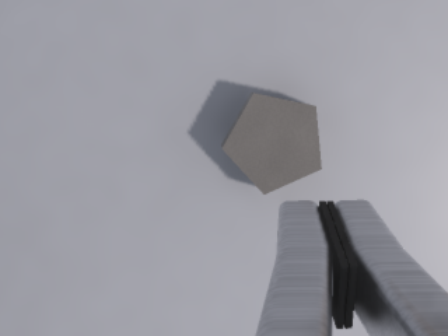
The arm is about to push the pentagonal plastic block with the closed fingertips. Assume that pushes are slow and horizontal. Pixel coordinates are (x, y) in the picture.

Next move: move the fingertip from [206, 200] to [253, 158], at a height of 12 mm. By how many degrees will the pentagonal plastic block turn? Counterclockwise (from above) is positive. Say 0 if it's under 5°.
0
